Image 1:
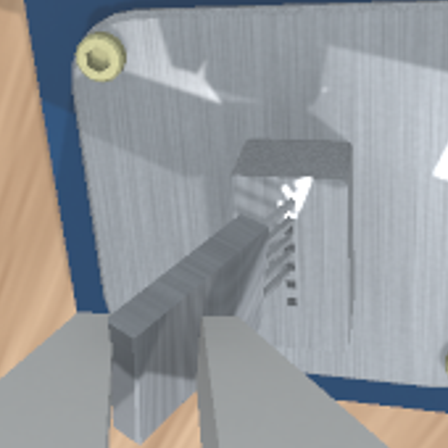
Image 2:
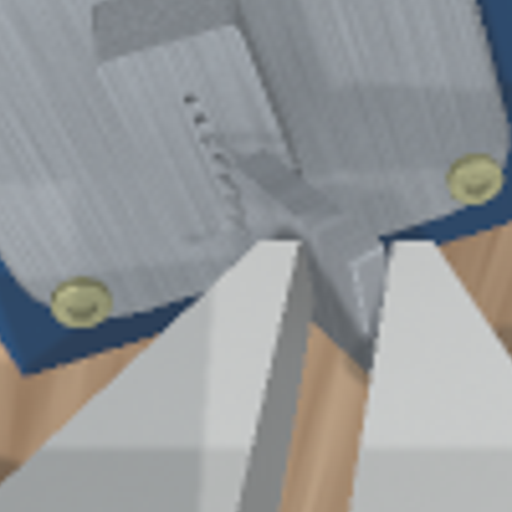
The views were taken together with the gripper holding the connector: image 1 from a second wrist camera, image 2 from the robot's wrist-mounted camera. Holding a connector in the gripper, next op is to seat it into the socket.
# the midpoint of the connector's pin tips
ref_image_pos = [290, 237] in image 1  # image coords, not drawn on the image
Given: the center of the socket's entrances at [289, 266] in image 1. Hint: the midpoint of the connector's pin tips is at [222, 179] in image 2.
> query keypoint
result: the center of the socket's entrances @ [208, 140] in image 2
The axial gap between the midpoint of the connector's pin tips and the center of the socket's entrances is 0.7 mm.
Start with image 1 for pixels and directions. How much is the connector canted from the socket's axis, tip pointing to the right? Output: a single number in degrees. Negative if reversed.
23
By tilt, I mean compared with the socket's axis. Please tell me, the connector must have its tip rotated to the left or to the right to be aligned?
To the left.
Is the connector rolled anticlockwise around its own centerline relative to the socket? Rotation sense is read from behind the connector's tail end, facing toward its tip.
no
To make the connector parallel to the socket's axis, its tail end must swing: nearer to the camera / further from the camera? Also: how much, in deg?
nearer, 7°
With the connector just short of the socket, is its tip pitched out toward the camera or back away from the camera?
Out toward the camera
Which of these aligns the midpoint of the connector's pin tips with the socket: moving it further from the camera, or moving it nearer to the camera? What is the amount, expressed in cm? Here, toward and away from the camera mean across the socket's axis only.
further, 0.44 cm
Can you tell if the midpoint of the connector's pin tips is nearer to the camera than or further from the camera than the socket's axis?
nearer
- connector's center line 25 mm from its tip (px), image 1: [148, 362]
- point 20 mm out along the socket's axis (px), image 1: [263, 382]
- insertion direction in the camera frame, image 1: [0.28, -0.38, 0.88]
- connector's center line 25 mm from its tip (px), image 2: [359, 296]
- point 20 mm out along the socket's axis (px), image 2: [231, 274]
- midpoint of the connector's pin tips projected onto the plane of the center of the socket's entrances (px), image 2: [221, 174]
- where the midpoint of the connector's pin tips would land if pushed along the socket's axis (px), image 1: [290, 234]
